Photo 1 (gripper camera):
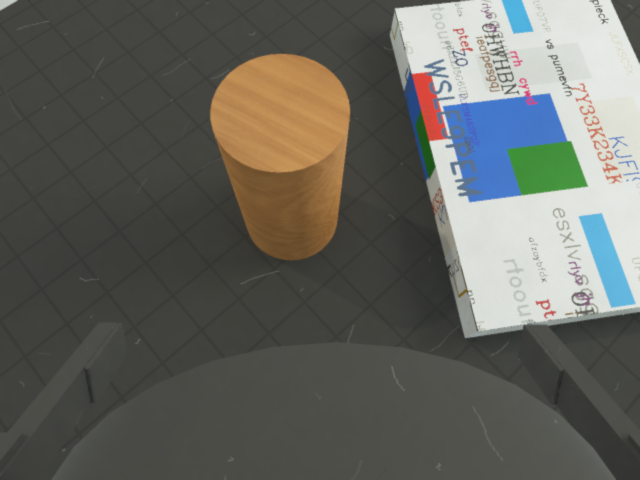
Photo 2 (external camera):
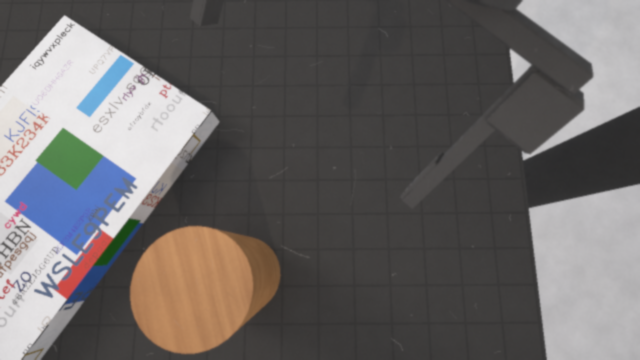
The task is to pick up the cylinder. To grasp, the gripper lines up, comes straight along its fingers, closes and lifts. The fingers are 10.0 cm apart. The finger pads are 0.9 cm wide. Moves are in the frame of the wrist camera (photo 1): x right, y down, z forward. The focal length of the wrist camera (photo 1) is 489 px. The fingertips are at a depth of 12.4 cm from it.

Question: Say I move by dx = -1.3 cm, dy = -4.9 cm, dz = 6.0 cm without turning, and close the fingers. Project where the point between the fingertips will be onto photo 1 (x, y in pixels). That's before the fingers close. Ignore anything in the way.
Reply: (287, 177)

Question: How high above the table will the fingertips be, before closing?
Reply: 6.9 cm

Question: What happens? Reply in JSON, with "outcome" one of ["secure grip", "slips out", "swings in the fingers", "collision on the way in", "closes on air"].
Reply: {"outcome": "secure grip"}

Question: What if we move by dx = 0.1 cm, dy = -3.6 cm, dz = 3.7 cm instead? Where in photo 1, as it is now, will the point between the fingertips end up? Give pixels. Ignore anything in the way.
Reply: (325, 206)

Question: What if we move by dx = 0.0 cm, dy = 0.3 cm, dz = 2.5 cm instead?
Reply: (323, 334)
